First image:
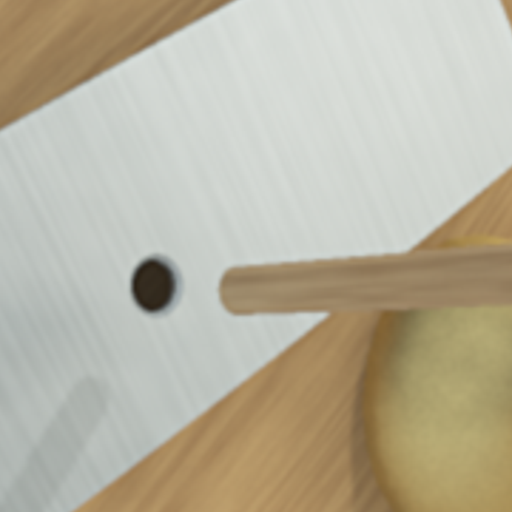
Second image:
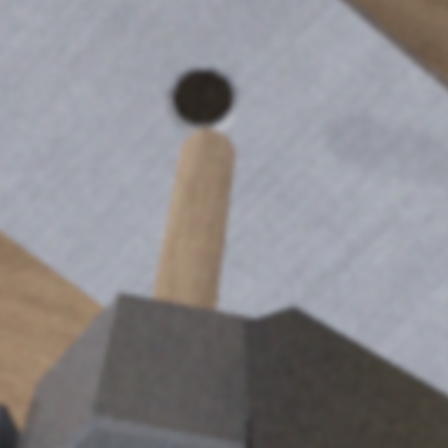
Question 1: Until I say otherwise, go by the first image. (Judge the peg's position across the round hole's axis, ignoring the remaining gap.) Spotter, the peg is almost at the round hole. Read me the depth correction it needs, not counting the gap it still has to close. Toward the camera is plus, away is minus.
+0.8 mm
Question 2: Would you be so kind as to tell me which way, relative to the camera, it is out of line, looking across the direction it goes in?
Away from the camera
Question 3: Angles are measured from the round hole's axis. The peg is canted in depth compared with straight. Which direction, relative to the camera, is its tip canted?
Toward the camera
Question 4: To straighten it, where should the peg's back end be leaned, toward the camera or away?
It should be leaned toward the camera.
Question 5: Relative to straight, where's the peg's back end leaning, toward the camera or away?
It's leaning away from the camera.
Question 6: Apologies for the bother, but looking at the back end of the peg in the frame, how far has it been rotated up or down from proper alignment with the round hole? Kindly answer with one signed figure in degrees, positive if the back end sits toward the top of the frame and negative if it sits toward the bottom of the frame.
+3°
